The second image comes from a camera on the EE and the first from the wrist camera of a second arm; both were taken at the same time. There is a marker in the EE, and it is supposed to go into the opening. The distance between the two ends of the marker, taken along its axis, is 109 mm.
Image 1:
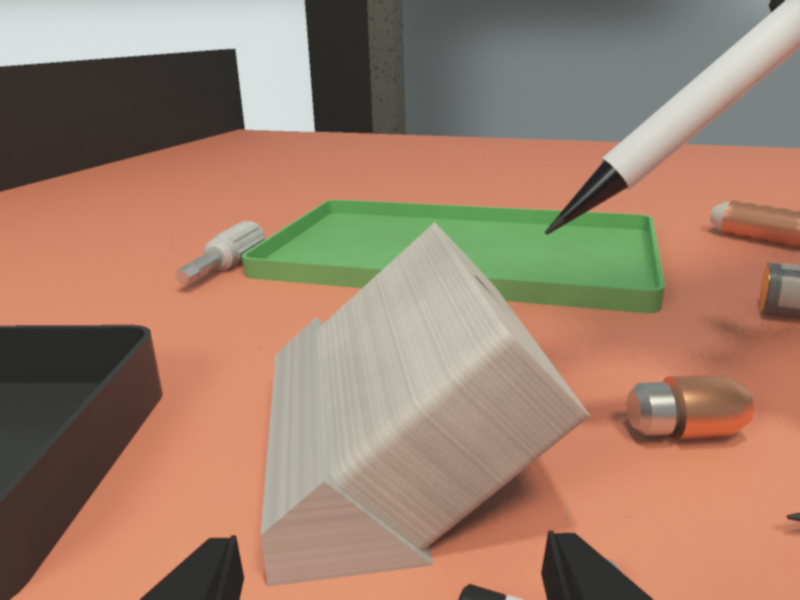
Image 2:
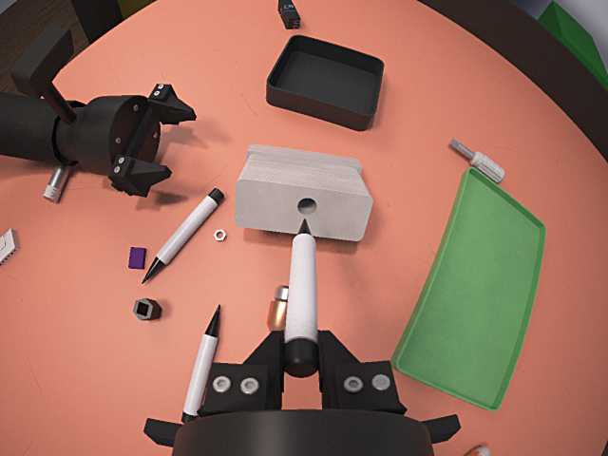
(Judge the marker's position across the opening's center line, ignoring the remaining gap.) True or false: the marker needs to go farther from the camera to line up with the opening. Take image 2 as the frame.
True

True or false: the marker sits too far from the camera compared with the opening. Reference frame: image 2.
False

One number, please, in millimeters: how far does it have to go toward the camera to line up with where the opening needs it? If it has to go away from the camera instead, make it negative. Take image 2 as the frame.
-4 mm

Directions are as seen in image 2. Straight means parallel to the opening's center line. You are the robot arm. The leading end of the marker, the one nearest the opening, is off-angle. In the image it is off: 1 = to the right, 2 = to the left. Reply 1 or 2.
1

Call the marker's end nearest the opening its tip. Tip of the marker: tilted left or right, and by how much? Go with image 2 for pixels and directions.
Right by 1.9°

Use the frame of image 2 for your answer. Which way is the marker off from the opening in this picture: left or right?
left

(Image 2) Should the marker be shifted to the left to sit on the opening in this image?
No
